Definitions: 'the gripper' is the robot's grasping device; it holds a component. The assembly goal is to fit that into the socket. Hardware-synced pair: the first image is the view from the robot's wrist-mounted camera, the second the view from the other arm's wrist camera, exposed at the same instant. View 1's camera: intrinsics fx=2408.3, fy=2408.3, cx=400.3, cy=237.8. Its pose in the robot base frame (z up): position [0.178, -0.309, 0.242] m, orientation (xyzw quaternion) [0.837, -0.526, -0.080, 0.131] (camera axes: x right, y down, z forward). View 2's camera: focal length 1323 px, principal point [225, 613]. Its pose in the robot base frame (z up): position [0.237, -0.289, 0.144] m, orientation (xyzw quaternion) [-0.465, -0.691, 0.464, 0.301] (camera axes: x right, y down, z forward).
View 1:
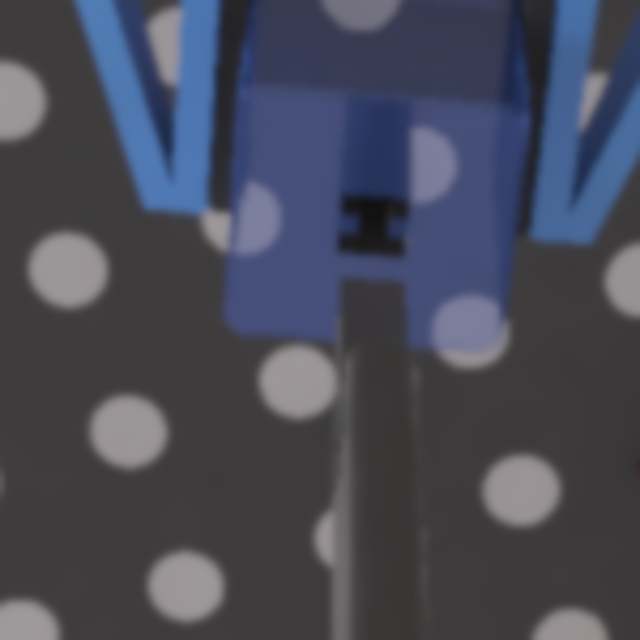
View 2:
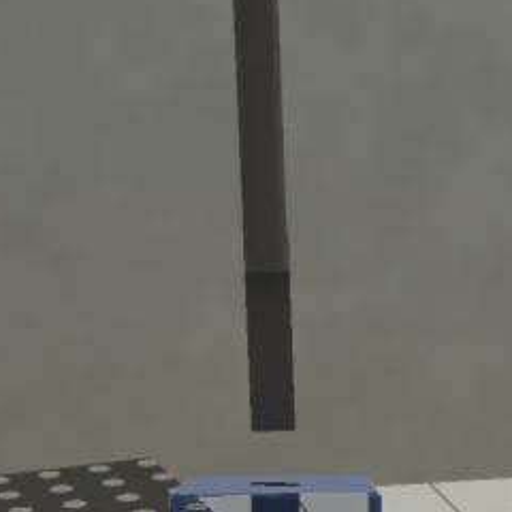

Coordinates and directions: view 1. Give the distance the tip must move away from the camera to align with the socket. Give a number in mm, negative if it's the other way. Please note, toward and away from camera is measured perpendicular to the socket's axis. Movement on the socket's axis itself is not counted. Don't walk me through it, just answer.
-3
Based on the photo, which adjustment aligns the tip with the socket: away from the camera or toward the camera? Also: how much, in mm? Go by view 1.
toward, 3 mm
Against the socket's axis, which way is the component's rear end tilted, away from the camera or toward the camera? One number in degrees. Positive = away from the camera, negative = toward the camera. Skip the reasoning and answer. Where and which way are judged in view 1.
0
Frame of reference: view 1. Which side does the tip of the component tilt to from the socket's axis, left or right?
left
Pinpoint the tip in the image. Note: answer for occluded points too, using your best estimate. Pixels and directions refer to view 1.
[369, 305]
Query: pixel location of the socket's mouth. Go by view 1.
[373, 226]
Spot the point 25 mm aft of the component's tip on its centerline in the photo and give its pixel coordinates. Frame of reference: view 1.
[376, 585]
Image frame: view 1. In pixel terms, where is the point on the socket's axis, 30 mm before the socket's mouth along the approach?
[361, 548]
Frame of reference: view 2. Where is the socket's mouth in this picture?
[275, 484]
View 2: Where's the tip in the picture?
[273, 430]
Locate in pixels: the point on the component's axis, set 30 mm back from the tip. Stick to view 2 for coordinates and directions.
[258, 45]
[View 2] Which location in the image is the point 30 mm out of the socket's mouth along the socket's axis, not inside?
[272, 95]
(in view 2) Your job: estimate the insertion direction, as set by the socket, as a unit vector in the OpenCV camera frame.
[0.01, 0.98, 0.18]
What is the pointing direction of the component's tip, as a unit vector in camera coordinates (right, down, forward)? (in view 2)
[0.05, 0.98, 0.18]
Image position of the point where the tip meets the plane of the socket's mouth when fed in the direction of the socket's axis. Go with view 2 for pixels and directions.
[274, 481]
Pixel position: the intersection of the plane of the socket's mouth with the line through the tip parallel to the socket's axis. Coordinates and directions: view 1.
[371, 266]
